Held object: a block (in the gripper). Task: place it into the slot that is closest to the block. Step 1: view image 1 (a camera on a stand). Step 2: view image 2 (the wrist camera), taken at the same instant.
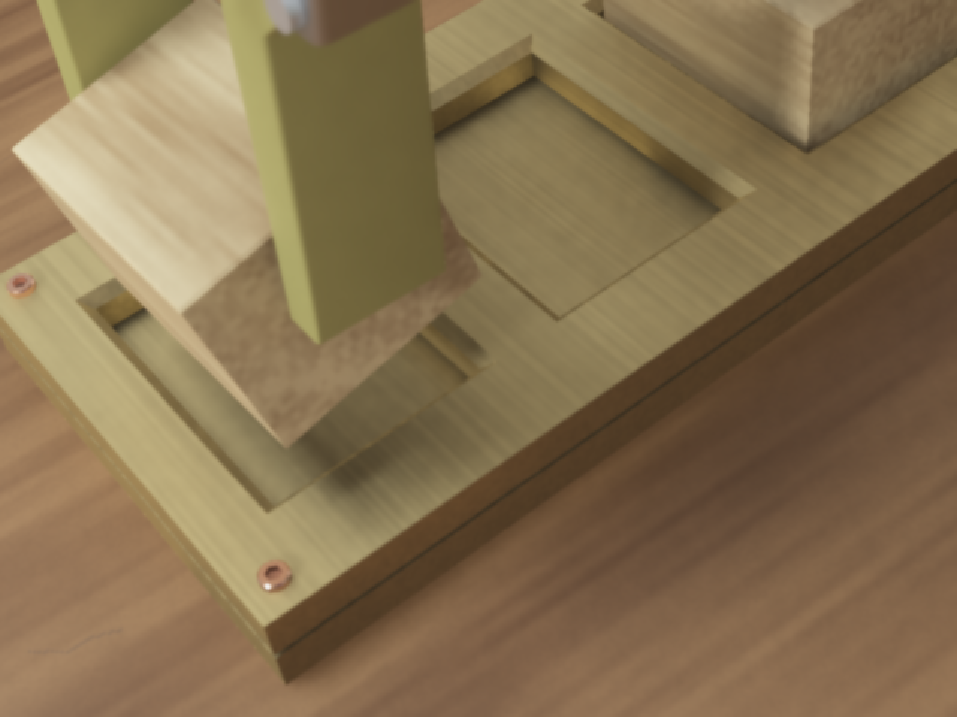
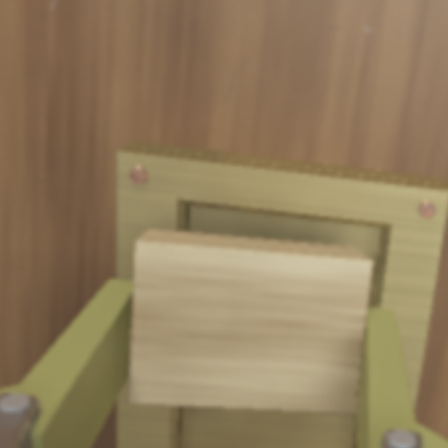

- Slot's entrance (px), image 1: (279, 329)
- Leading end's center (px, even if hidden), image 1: (291, 280)
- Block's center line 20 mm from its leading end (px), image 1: (228, 189)
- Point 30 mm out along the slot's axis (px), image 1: (237, 187)
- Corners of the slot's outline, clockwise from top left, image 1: (91, 300), (285, 187), (479, 360), (271, 498)
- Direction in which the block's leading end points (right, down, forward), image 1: [0.35, 0.59, 0.73]
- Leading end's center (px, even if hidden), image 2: (248, 307)
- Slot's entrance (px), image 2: (279, 284)
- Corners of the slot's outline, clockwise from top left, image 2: (184, 207), (383, 230), (367, 355), (180, 336)
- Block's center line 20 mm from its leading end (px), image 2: (250, 322)
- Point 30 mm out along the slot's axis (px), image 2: (268, 328)
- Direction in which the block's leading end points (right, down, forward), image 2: [-0.19, -0.19, 0.96]
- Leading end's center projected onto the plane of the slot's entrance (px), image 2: (255, 286)
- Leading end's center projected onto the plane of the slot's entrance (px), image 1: (310, 347)

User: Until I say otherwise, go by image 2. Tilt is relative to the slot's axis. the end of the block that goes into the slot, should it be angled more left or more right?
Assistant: right

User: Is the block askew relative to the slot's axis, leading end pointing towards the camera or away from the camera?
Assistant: Away

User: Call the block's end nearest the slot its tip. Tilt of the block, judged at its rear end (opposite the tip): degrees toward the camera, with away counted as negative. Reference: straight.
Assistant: 14°

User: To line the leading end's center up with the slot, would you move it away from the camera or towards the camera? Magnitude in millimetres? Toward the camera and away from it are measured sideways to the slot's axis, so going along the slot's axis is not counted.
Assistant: 2.6 mm towards

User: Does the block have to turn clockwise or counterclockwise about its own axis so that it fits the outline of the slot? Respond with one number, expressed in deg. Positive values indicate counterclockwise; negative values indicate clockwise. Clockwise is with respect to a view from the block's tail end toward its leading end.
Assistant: 0

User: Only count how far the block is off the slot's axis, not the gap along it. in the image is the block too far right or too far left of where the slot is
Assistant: too far left
